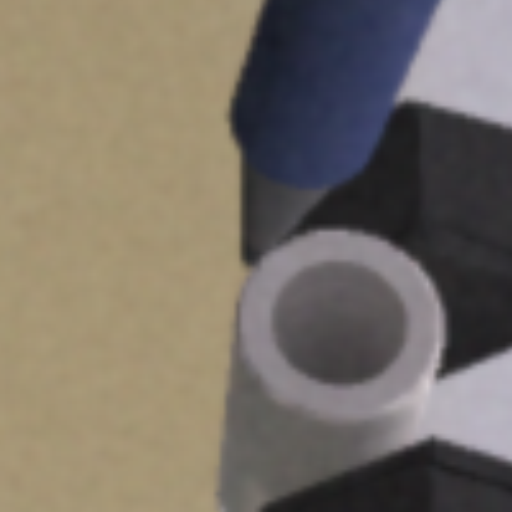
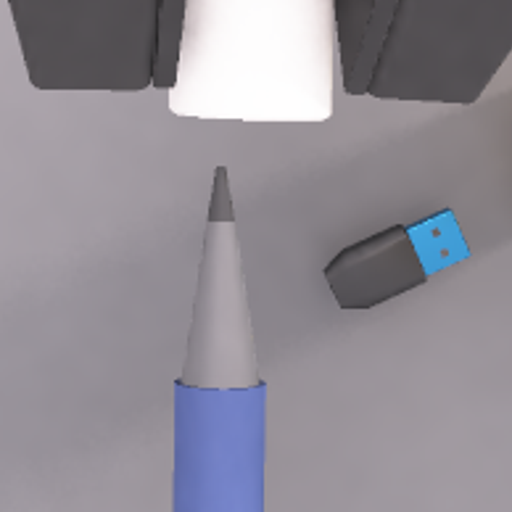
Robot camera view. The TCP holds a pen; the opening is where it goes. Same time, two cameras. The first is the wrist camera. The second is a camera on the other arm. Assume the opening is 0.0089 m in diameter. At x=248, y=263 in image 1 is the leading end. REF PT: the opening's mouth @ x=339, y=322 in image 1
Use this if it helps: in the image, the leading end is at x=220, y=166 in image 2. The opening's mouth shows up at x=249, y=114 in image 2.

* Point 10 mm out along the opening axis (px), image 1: x=352, y=256
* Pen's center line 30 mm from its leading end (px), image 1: x=338, y=31
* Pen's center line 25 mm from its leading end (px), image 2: x=219, y=440
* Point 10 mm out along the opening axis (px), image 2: x=246, y=230
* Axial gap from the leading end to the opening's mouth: 5.1 mm
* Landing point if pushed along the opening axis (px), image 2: x=222, y=109
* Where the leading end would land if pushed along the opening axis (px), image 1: x=244, y=297
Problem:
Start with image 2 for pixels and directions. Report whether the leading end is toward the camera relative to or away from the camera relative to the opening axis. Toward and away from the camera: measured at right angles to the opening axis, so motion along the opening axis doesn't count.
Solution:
Away
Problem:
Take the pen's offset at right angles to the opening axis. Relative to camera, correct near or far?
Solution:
Near
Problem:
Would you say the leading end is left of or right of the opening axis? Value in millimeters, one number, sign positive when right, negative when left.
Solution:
-2.4
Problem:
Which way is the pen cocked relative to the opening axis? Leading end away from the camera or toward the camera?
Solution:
Away
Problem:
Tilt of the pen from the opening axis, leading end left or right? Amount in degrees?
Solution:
Left, 1 degree
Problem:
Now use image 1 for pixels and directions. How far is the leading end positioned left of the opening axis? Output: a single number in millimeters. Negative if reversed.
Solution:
6.3
